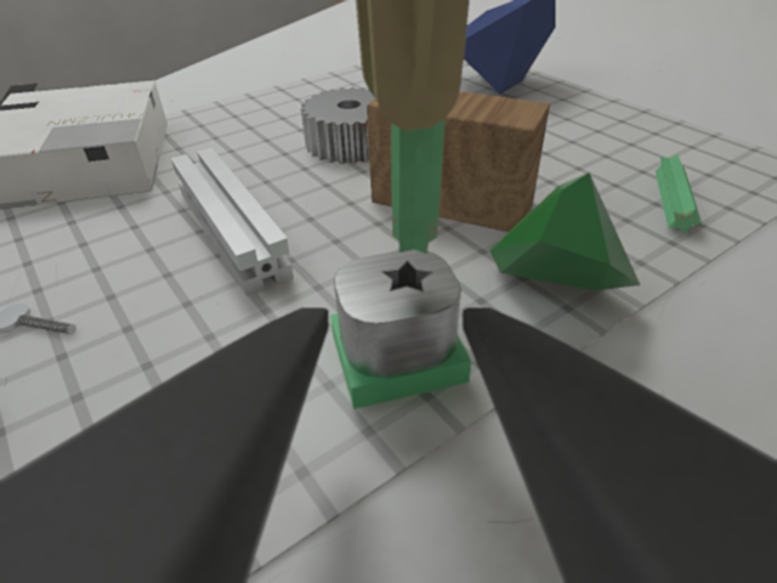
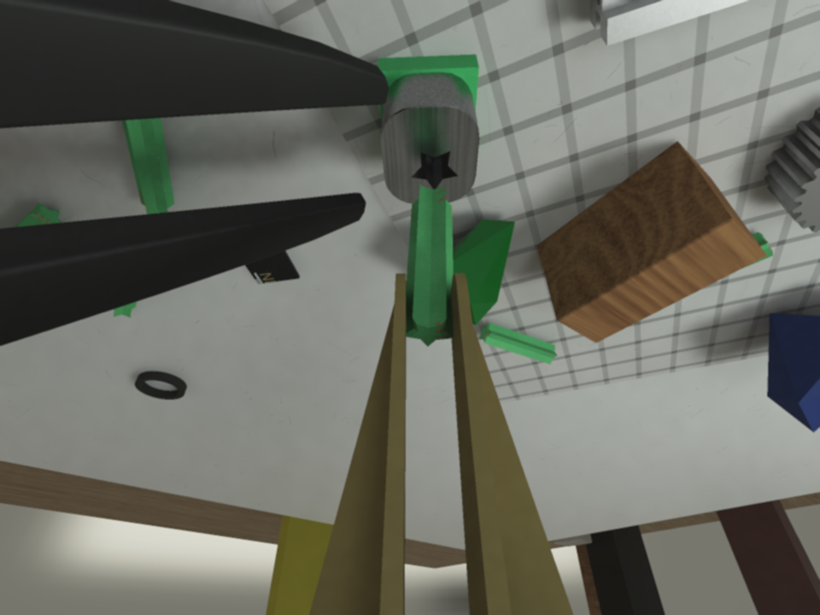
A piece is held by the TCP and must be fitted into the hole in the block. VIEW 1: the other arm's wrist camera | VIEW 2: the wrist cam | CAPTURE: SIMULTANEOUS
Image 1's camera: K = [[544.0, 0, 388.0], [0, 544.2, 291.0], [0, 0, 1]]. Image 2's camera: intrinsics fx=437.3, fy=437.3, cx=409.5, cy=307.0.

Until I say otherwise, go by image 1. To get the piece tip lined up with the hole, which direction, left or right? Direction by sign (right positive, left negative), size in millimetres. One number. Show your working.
Tip at [414, 243], hole at [407, 277]
Gap along the axis ≈ 12.9 mm
Pushed straight in, it lands at [413, 278]
Its miss has a component of 6.9 px right
Scale that way ≈ 3.3 px/mm
Offset = 6.9 / 3.3 = 2.1 mm
Answer: -2.1

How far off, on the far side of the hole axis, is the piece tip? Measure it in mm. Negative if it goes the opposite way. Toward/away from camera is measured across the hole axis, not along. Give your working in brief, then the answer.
Image 1: tip at [414, 243], hole at [407, 277]
Image 2: tip at [432, 198], hole at [434, 169]
Let g be the gap along the axis, d the offset away from image 1's camera, and s the offset to the right in image 1
s ≈ 2.1 mm
In image 1 it looks 9.6 mm out along the axis: 0.78 g + 0.63 d - 0.01 s = 9.6
In image 2 it looks -1.4 mm across the axis (right is positive): 0.94 d - 0.35 s = -1.4
Solving: g = 12.9 mm, d = -0.7 mm
Answer: -0.7

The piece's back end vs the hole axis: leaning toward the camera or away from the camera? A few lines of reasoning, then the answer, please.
Tip at [414, 243]
30 mm back along its center line: [417, 148]
If it were straight, that would be at [415, 146]
The difference has a component of 2.4 px toward the camera
At about 1.78 px/mm, that's 2.4 / 1.78 = 1.3 mm
Its back end leans asin(1.3 / 30) = 2° that way, so its tip points away from the camera
Answer: toward

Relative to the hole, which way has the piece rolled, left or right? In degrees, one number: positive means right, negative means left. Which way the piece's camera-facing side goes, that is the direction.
-2
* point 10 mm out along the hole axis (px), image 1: [407, 250]
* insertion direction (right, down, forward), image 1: [0.02, 0.76, 0.65]
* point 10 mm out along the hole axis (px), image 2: [435, 187]
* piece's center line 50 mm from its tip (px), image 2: [428, 322]
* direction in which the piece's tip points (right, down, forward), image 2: [0.05, -0.78, 0.62]
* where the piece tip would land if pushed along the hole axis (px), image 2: [430, 174]

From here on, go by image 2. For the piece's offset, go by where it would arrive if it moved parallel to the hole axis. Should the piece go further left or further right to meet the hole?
right

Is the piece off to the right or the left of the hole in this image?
The left
